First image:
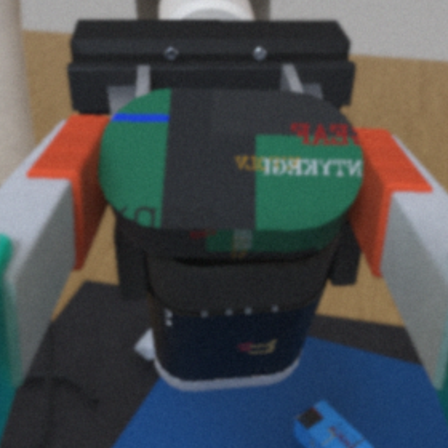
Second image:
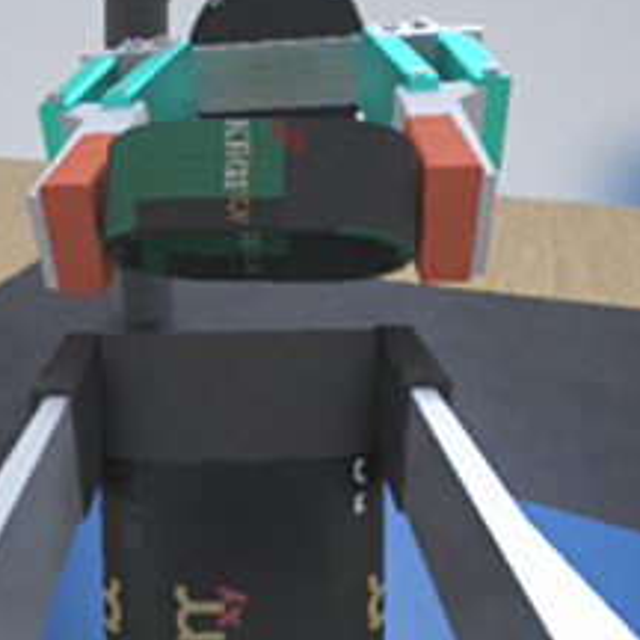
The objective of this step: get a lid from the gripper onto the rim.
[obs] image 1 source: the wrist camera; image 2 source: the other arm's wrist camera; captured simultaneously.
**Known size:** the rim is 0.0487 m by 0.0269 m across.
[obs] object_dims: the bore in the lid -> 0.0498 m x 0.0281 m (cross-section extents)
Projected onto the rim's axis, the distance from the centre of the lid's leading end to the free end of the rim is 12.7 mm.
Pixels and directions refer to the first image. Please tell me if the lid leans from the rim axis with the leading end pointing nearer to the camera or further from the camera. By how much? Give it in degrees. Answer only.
10.8 degrees further
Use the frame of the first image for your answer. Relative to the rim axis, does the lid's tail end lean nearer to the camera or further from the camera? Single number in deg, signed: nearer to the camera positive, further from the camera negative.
10.8
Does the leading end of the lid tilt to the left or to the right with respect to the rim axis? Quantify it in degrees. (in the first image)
1.6 degrees right
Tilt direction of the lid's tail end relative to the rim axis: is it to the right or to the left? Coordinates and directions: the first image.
left
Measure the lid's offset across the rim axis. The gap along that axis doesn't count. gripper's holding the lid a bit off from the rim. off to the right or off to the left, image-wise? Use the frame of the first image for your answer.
to the left
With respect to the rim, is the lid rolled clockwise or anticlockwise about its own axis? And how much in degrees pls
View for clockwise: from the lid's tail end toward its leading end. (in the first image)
5.2 degrees clockwise
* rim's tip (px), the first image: (243,221)
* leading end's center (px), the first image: (231,190)
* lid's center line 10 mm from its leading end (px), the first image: (231,171)
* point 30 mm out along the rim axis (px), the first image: (253,145)
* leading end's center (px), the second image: (256,258)
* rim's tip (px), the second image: (237,332)
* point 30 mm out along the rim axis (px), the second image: (234,159)
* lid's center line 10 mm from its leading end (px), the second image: (258,203)
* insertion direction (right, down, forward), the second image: [0.02, 1.00, 0.09]
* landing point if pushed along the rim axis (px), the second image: (258,331)
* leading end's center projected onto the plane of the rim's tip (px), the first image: (229,220)
